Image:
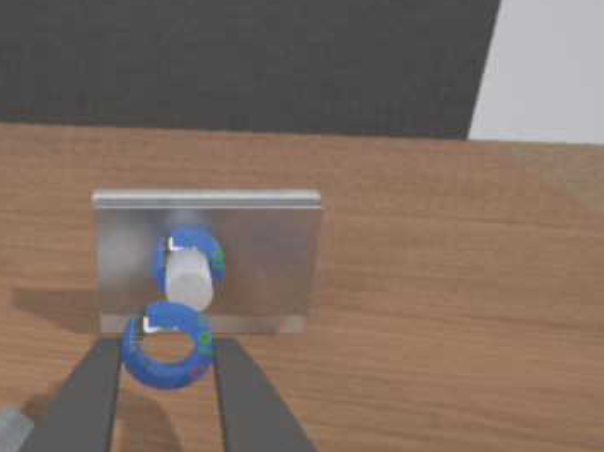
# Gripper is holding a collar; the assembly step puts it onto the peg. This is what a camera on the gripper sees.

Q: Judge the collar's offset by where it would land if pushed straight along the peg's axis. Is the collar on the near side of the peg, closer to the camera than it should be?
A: No
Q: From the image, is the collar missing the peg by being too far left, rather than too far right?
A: Yes
